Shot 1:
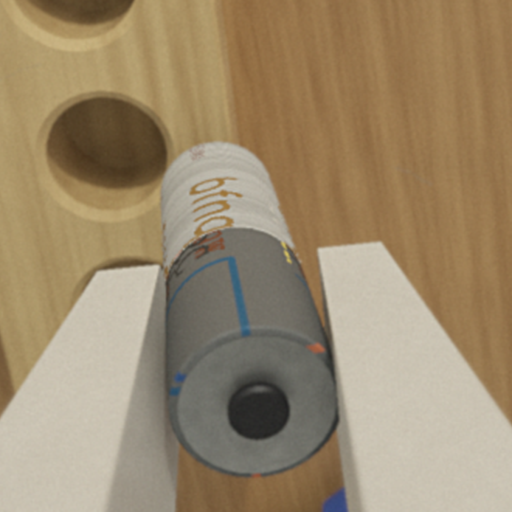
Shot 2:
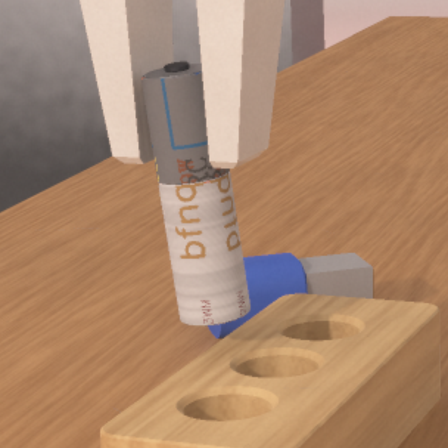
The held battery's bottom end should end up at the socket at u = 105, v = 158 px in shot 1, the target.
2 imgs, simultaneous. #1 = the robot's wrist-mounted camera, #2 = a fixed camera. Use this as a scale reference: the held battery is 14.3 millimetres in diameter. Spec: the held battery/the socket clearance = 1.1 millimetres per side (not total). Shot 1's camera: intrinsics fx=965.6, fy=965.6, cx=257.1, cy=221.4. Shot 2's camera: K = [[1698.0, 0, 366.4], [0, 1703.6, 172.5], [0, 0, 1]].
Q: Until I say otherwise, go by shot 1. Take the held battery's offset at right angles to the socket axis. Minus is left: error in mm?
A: 15.0 mm
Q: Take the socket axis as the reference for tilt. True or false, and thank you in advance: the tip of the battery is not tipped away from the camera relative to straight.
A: False
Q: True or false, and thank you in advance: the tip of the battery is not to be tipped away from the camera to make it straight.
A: True
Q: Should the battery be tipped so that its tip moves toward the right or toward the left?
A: Its tip should move toward the right.
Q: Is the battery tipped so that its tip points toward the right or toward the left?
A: Its tip points toward the left.
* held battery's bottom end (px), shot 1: (216, 194)
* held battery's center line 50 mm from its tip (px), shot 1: (257, 406)
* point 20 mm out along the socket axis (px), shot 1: (83, 221)
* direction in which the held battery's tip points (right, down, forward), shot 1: [-0.11, -0.37, 0.92]
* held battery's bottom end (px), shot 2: (215, 315)
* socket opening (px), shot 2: (277, 362)
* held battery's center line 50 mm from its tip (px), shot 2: (177, 70)
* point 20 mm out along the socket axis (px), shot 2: (273, 263)
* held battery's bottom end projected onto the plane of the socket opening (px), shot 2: (217, 350)
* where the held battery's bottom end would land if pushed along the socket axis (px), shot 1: (217, 172)
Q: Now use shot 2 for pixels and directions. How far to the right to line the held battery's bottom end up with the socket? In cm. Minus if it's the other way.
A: +1.18
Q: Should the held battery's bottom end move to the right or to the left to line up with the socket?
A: right
